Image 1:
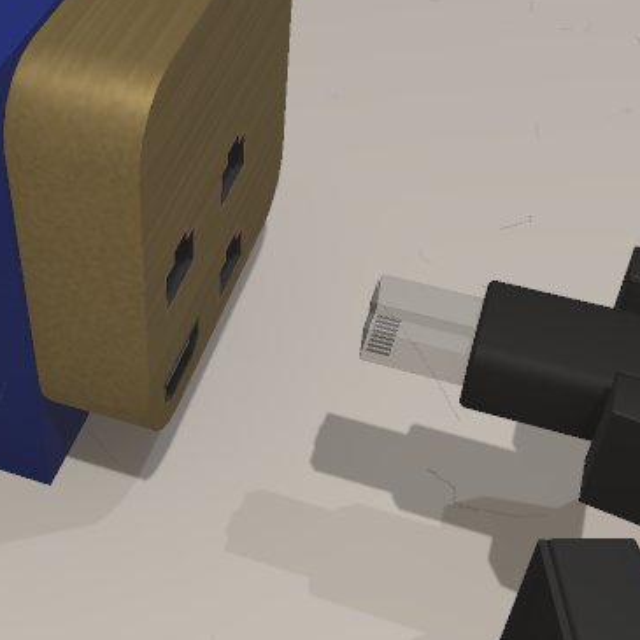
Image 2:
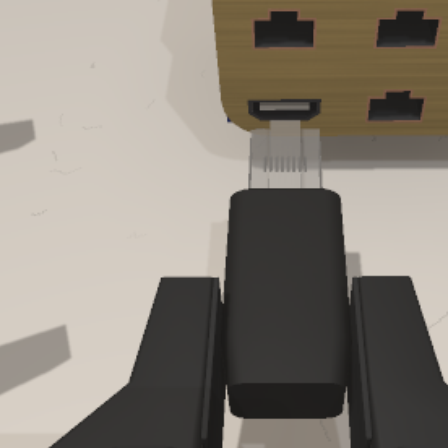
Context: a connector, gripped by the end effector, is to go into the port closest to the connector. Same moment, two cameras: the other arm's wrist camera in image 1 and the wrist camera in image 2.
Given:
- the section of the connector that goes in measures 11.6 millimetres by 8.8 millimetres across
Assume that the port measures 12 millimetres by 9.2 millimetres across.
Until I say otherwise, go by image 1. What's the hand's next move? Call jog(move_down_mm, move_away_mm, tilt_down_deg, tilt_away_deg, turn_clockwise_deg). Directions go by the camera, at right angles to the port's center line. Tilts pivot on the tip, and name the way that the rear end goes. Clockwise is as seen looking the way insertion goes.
jog(0.0, -0.1, 0, 0, 0)
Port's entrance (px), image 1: (180, 268)
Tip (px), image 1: (370, 316)
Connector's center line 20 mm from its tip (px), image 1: (509, 350)
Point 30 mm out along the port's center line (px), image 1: (373, 316)
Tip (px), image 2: (285, 141)
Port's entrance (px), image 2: (284, 34)
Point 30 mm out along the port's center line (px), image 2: (284, 143)
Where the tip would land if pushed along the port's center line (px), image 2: (284, 34)
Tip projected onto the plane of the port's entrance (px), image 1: (180, 268)
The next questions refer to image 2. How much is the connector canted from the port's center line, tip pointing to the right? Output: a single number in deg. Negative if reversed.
0.1
